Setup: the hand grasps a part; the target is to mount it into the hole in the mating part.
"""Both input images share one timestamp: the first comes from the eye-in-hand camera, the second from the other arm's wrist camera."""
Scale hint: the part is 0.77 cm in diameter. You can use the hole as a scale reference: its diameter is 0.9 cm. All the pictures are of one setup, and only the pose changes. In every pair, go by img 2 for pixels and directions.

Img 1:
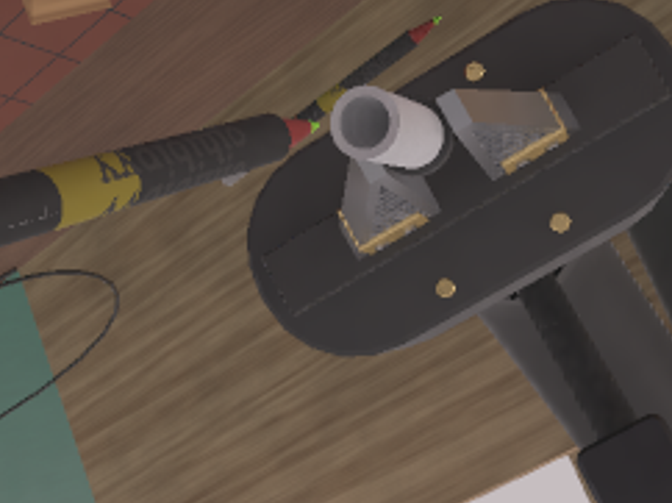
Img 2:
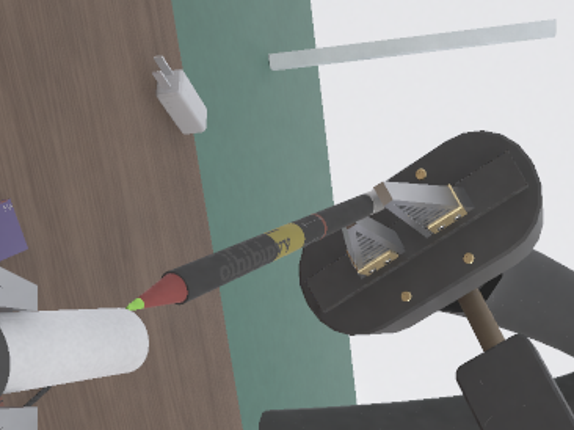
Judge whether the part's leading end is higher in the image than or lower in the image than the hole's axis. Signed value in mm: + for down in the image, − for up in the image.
-6
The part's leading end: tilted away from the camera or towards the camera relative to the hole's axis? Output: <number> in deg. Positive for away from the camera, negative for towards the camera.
+5
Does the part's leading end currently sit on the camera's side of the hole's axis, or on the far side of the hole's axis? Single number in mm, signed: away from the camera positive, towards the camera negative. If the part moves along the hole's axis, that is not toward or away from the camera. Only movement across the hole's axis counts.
+3
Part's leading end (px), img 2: (126, 308)
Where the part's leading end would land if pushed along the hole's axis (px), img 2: (107, 309)

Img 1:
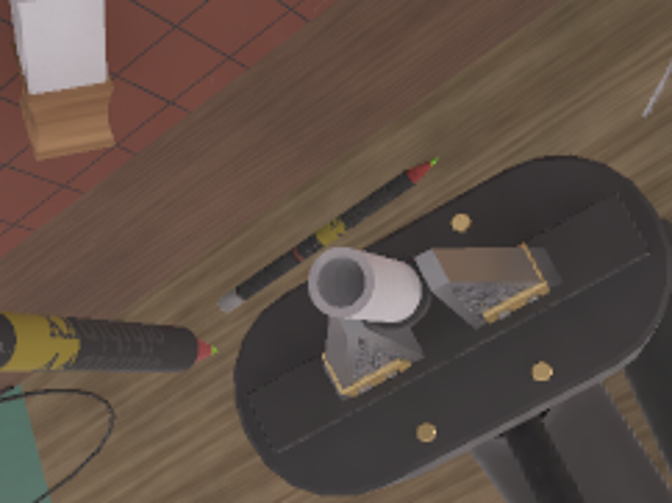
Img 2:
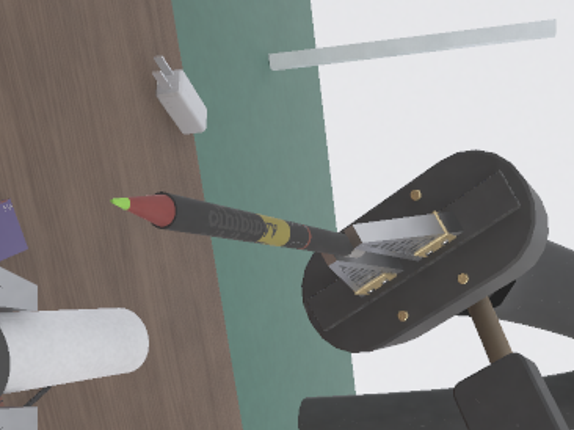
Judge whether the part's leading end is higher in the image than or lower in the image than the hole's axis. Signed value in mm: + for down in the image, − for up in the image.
-26
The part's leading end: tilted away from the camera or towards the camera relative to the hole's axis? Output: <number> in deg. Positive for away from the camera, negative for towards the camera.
-1
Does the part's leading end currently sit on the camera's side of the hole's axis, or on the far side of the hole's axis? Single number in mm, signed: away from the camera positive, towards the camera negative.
+3
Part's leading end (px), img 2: (111, 201)
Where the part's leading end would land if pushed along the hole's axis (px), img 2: (105, 199)
